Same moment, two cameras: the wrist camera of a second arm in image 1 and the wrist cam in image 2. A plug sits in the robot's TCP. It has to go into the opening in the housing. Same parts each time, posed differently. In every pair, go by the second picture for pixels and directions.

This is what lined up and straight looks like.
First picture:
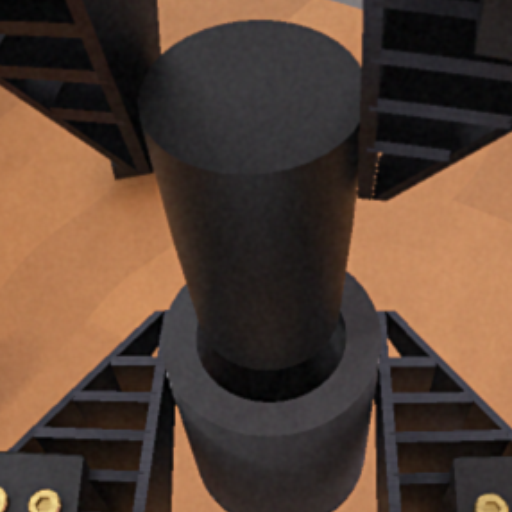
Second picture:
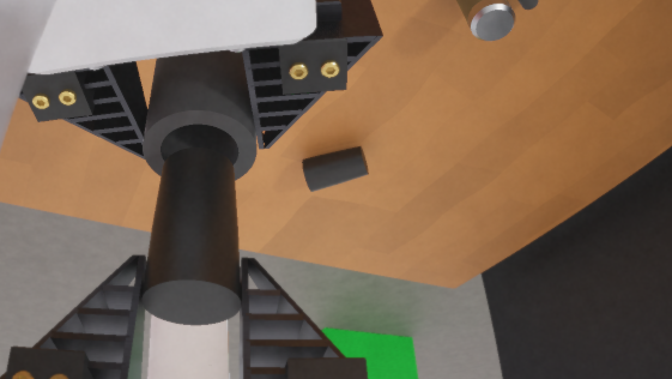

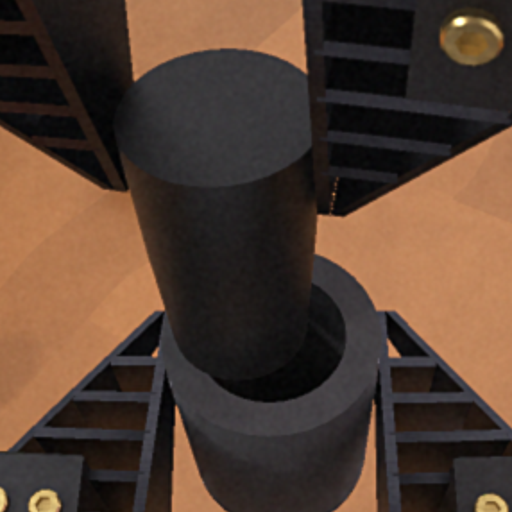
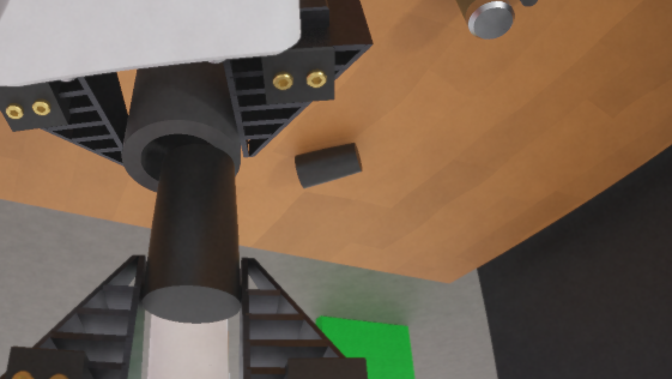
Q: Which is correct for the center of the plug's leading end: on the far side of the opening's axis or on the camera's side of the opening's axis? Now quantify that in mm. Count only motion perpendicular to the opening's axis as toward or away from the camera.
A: far side, 0.5 mm
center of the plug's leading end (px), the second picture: (198, 166)
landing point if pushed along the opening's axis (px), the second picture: (198, 164)
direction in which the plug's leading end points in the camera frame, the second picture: [0.02, -0.85, 0.52]

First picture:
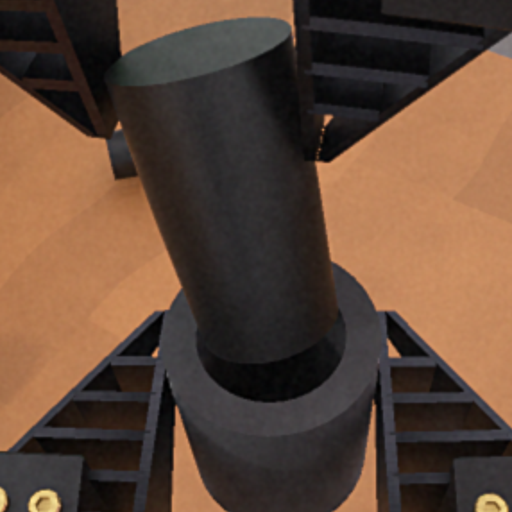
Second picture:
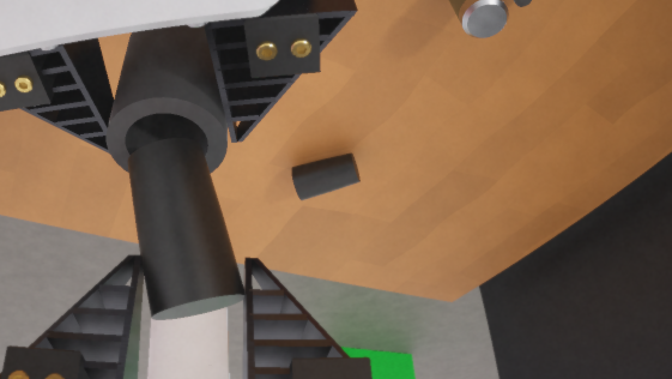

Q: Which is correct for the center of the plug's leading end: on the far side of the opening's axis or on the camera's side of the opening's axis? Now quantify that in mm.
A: 0.0 mm
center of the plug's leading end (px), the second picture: (165, 156)
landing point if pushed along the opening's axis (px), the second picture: (166, 144)
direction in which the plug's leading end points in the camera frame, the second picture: [-0.23, -0.93, 0.29]

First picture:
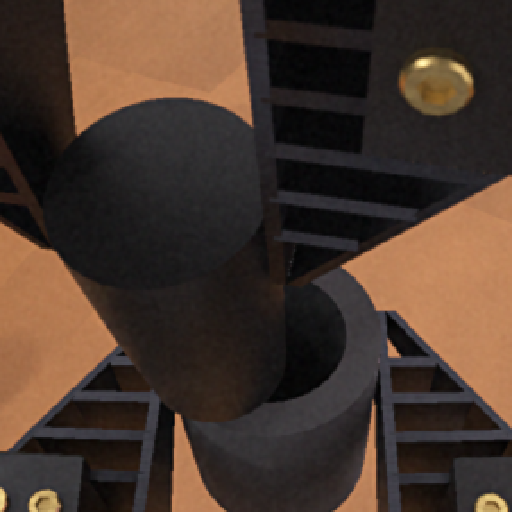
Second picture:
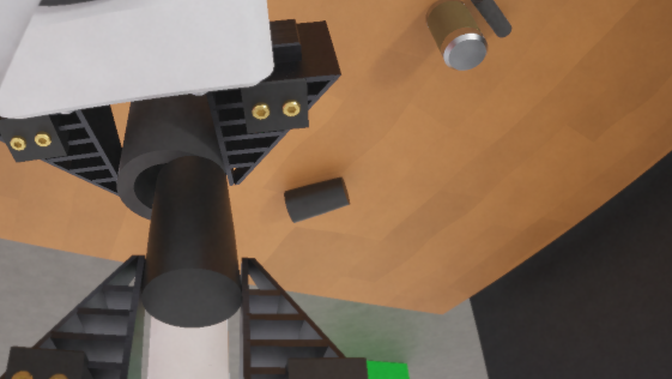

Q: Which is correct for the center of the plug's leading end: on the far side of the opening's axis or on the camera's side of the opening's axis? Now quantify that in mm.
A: camera's side, 7.7 mm
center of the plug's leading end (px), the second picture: (191, 183)
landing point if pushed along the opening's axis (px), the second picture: (192, 173)
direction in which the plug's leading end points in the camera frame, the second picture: [-0.04, -0.71, 0.70]

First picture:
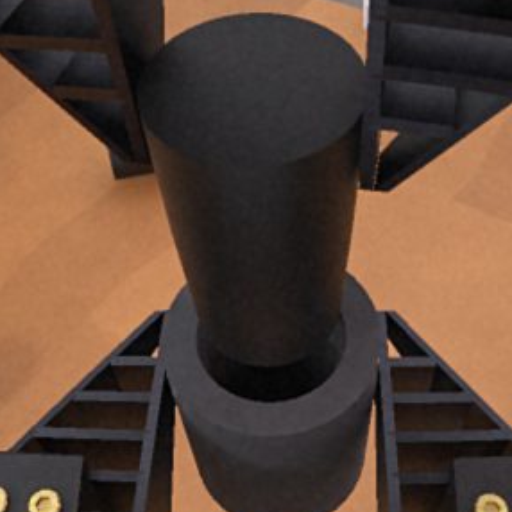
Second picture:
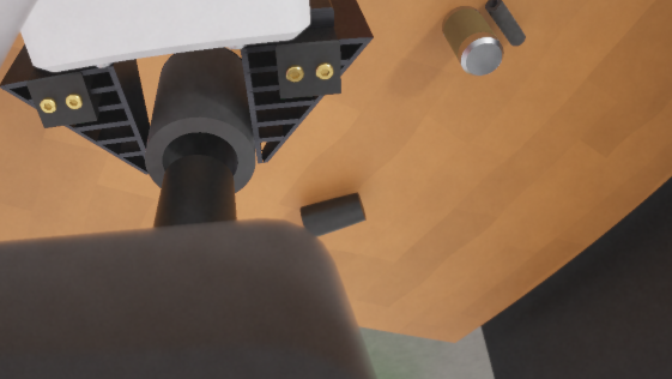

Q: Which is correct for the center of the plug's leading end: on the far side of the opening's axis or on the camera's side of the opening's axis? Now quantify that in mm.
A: 0.0 mm
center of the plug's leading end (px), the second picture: (198, 181)
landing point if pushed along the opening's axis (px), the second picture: (199, 162)
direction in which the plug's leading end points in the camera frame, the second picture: [0.02, -0.72, 0.69]

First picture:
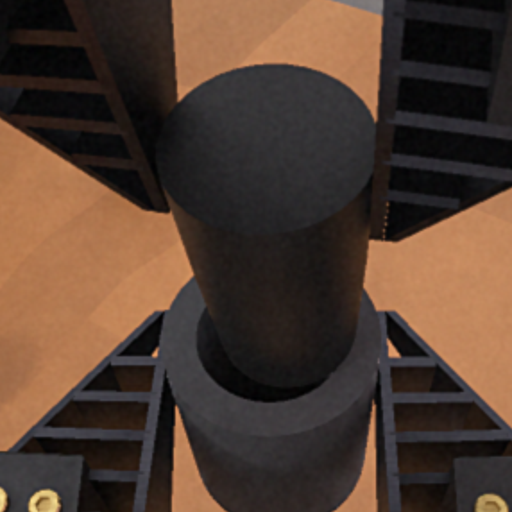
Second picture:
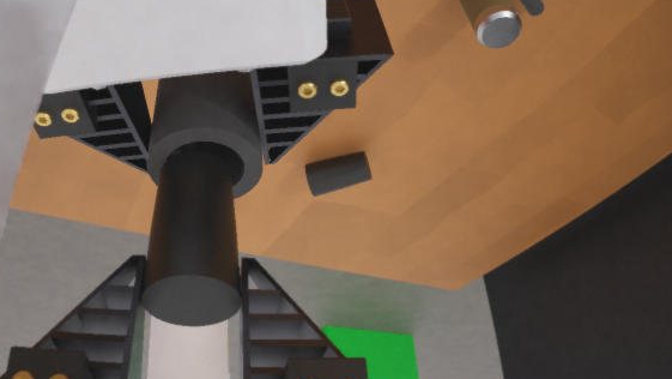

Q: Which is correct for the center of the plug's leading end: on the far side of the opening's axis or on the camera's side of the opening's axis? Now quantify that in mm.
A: far side, 1.0 mm
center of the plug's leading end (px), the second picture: (195, 176)
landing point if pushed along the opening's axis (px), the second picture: (195, 170)
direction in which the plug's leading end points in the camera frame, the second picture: [0.00, -0.77, 0.64]
